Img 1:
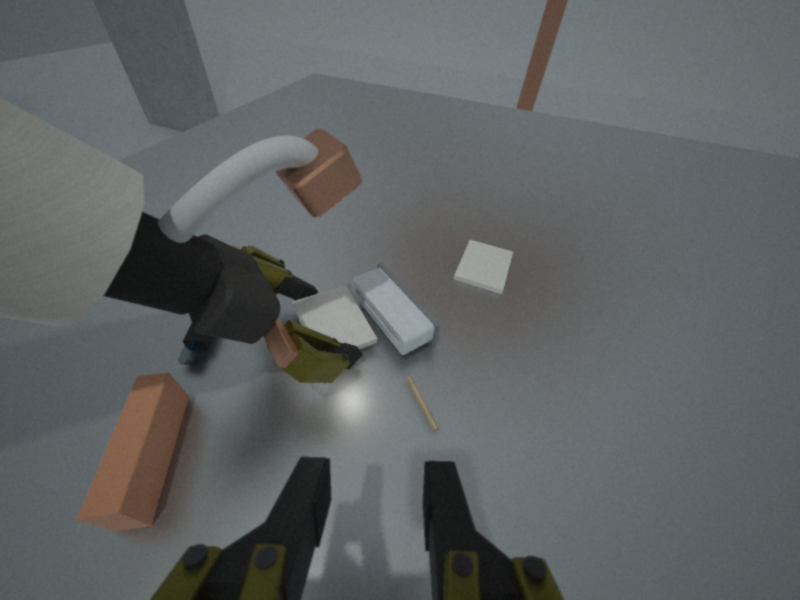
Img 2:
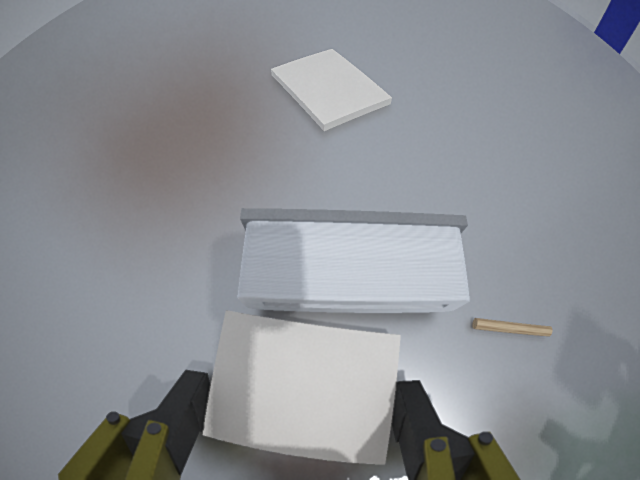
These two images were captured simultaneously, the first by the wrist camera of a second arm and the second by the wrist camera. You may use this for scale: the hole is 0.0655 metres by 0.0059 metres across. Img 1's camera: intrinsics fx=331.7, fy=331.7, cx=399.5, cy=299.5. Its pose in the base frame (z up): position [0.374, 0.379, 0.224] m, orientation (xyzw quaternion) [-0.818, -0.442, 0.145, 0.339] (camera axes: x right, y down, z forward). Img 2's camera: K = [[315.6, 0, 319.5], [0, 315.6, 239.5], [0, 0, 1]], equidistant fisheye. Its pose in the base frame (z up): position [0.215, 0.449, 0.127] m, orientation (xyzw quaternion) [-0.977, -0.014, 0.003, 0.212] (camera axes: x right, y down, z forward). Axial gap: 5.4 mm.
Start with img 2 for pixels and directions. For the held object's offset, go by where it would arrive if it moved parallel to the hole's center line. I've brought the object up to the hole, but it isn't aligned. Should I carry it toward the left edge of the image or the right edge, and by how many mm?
The right edge, 16.1 mm
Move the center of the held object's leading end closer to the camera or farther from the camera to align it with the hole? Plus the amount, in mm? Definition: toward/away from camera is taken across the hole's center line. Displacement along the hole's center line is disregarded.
8.4 mm closer
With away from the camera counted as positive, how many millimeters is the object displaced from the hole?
8.4 mm
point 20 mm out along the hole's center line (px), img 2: (357, 364)
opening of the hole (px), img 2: (357, 306)
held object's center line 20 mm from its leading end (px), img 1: (338, 319)
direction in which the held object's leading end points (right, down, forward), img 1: [0.88, -0.30, 0.37]
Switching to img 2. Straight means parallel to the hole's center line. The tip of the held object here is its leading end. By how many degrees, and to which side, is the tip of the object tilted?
6° to the right
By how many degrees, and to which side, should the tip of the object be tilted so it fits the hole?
6° to the left
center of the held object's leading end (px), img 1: (360, 312)
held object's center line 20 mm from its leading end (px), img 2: (303, 379)
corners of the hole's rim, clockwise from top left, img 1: (355, 287), (399, 340), (398, 345), (356, 292)
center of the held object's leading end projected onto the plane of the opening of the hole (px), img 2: (312, 311)
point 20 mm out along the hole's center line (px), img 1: (354, 324)
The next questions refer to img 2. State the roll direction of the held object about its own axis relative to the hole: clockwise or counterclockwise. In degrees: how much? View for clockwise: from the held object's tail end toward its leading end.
0°
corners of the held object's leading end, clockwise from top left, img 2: (225, 309), (400, 334), (397, 336), (229, 312)
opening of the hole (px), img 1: (376, 314)
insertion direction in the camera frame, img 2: [0.03, -0.91, 0.41]
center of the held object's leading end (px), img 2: (312, 325)
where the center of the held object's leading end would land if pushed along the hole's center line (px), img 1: (366, 309)
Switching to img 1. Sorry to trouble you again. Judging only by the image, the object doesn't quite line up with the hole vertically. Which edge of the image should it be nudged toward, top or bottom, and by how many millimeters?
Bottom, 7.2 mm
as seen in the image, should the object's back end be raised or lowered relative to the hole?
it should be lowered.
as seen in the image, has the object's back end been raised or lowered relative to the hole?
it's been raised.
